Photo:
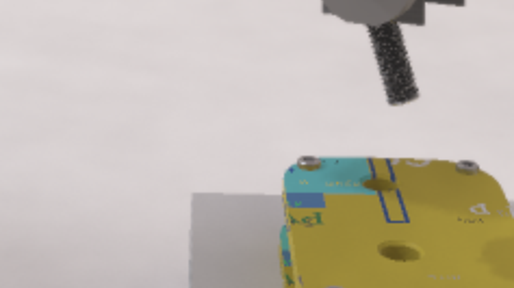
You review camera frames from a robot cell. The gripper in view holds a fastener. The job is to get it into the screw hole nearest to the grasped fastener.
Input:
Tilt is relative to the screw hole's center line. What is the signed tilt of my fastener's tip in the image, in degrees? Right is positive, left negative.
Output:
21°
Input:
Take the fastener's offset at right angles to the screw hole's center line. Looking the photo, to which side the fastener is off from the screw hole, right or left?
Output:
Left
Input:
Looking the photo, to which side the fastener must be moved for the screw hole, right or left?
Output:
Right
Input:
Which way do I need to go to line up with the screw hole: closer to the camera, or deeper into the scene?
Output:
Closer to the camera.
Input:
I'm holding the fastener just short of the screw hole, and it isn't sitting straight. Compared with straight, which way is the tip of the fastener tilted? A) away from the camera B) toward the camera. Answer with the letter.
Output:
B
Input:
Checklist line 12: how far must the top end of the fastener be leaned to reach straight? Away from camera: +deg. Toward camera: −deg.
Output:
-7°
